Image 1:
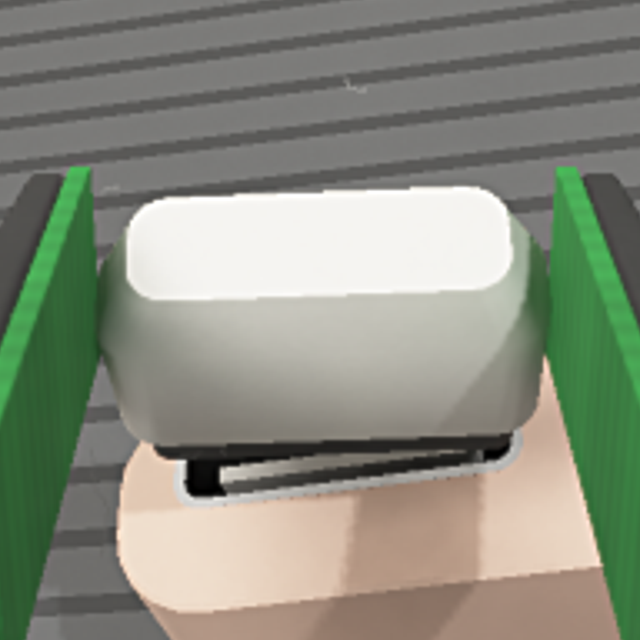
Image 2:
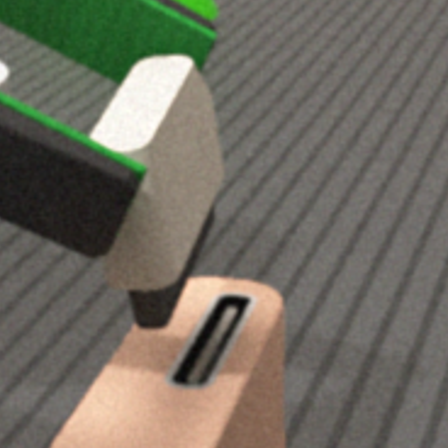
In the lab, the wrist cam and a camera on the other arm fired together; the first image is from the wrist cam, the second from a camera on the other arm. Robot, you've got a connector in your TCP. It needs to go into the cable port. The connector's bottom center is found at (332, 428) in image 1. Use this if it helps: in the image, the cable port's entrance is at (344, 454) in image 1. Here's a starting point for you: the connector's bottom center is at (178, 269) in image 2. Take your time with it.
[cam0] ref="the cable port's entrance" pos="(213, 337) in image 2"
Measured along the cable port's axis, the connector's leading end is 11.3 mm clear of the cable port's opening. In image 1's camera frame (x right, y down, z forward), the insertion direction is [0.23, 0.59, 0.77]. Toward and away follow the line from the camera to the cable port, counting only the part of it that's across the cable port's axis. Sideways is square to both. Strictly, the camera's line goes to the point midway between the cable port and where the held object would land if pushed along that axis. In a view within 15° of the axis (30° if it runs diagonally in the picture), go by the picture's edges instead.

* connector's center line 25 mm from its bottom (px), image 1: (318, 255)
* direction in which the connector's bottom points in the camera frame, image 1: [0.04, 0.55, 0.83]
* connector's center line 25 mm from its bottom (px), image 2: (144, 111)
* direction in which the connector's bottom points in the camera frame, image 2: [0.13, 0.76, 0.63]
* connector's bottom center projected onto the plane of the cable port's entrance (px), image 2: (182, 339)
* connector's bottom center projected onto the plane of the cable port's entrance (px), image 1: (362, 497)
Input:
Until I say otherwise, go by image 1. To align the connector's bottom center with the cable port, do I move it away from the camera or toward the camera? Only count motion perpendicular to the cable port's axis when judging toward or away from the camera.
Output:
away
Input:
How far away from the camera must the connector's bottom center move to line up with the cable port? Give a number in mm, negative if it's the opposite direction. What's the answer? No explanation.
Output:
+5
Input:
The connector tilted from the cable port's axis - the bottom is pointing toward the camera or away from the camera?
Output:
away
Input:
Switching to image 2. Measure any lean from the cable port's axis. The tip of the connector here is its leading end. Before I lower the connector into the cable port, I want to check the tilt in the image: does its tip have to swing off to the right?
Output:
No
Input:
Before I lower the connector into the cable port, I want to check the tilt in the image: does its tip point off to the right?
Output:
Yes
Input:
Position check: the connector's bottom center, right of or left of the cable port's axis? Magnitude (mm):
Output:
left, 5 mm
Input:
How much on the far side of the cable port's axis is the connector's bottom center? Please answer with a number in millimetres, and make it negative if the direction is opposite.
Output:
0
